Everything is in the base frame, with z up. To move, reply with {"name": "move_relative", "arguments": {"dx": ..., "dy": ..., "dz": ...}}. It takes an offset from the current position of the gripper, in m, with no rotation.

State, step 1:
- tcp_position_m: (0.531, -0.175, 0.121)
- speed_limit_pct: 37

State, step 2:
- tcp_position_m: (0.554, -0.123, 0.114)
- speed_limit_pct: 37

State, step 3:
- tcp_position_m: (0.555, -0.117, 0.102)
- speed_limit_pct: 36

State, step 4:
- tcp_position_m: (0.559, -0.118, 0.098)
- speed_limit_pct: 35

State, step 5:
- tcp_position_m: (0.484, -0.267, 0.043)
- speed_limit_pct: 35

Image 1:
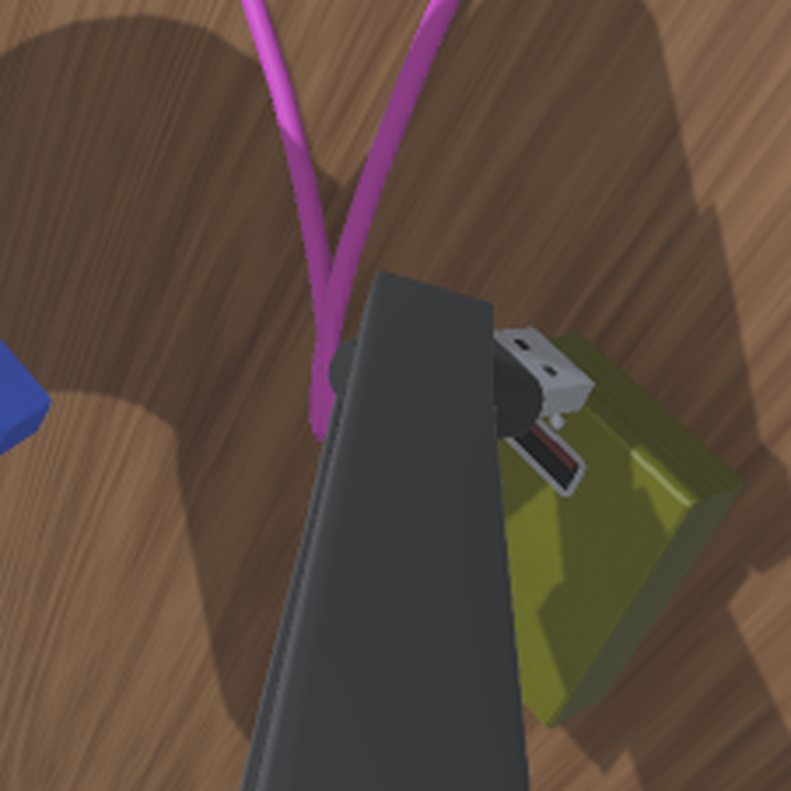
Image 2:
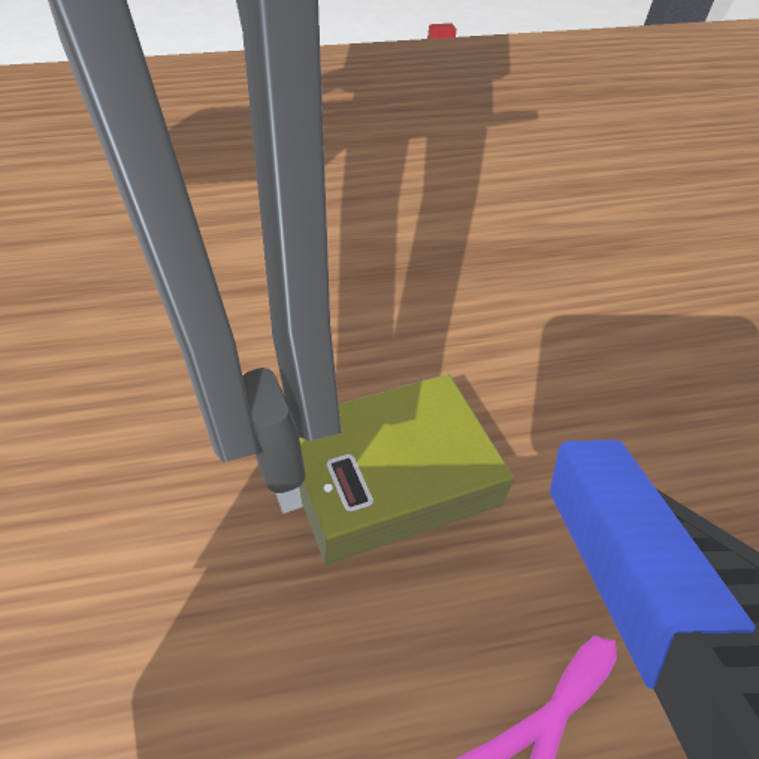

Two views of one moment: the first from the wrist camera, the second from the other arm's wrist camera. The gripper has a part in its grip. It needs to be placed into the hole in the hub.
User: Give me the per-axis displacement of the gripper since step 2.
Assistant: (-0.070, -0.144, -0.071)

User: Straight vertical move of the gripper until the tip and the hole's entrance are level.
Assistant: {"name": "move_relative", "arguments": {"dx": 0.000, "dy": 0.000, "dz": -0.006}}

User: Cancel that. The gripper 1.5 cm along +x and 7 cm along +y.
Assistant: {"name": "move_relative", "arguments": {"dx": 0.015, "dy": 0.070, "dz": 0.000}}
